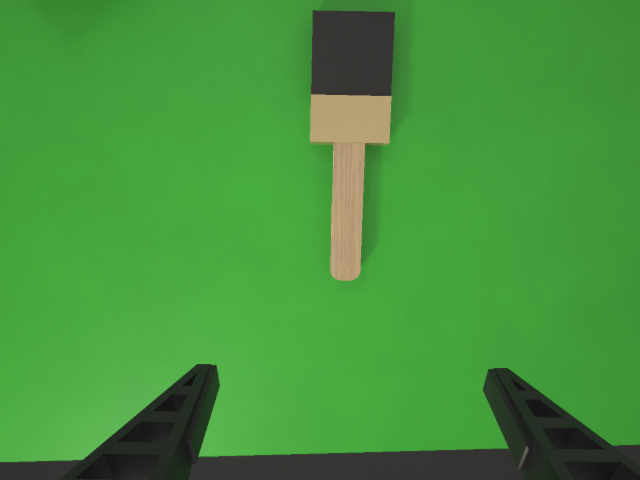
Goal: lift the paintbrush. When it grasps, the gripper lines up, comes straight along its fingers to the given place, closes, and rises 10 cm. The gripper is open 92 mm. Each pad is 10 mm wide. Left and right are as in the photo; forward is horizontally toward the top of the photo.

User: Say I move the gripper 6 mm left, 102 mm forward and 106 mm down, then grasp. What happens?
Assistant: It's held firmly, and lifts cleanly.
